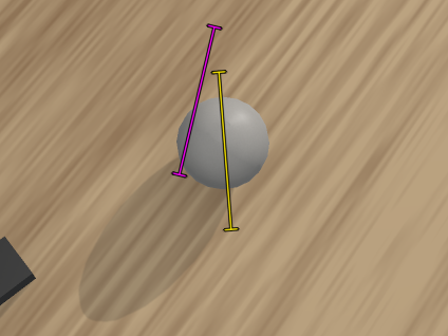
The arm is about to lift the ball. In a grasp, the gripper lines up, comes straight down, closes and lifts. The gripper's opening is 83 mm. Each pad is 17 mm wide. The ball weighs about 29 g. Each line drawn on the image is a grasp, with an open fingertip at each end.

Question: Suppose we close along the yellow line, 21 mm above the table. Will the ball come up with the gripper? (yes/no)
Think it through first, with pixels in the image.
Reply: Open fingertips: (218, 72) and (231, 229)
Way in: clear.
The fingers overlap it by 24 mm from their tips.
Width at the pads: 45 mm
Once gripped, the pads press on it head-on.
Weight: about 29 g
Center of mass: (222, 143), 1 mm horizontally from the middle of where it's gripped
The pads can hold that.
Answer: yes
